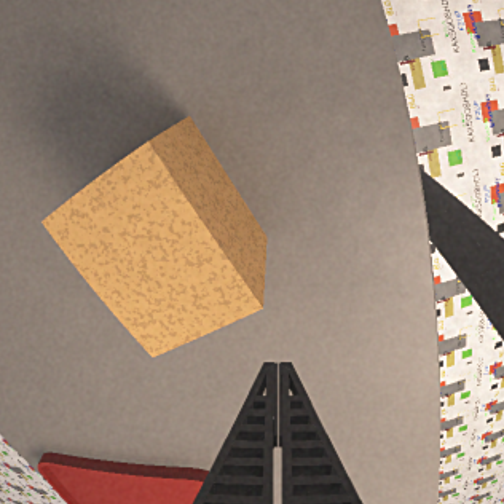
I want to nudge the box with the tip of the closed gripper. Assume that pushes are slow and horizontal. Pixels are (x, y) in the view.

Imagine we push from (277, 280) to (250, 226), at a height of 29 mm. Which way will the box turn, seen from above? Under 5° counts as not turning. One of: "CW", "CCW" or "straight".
CCW

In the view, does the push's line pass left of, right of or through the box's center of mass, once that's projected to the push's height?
Right of it

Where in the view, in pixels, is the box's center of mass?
(168, 230)

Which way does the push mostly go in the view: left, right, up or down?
up
